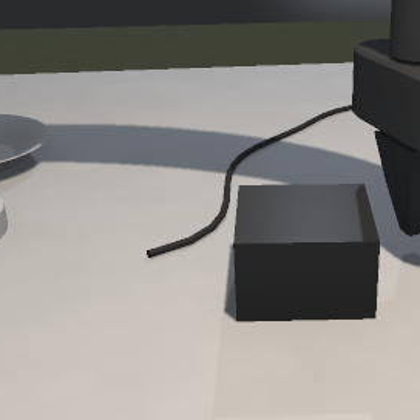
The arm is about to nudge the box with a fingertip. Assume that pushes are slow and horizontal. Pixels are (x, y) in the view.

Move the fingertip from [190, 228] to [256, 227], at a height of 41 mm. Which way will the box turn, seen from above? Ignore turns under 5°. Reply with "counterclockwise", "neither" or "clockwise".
neither
